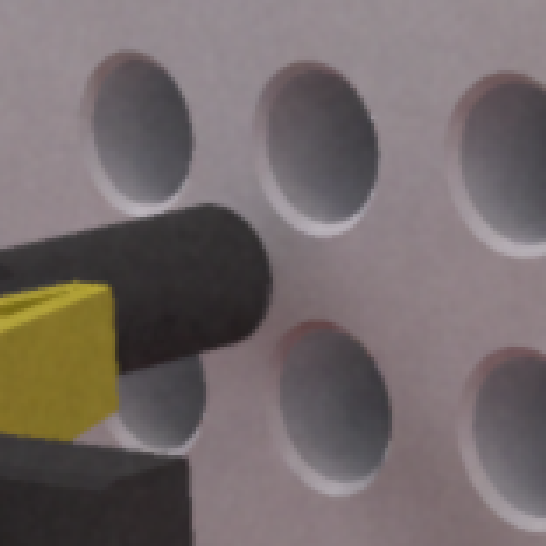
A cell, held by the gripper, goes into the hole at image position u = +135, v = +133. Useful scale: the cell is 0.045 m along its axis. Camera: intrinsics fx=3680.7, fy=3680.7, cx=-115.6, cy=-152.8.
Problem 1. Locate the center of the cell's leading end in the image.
(218, 273)
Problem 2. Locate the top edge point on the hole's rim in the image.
(122, 61)
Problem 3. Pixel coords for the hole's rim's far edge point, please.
(87, 143)
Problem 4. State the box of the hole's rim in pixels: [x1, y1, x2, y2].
[85, 60, 186, 206]
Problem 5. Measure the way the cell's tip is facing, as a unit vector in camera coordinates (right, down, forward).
[0.68, -0.07, 0.73]
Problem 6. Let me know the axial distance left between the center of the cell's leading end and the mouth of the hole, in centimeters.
0.3
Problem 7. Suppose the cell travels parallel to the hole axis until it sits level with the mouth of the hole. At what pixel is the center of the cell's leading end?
(250, 267)
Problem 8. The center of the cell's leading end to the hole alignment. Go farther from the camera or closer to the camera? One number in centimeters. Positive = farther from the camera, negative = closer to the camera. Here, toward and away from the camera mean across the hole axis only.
1.0
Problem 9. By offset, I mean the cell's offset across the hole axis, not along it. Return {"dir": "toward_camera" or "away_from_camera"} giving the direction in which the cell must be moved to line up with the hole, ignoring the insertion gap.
{"dir": "away_from_camera"}
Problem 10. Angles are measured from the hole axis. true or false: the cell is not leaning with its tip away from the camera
false
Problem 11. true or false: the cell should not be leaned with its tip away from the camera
true
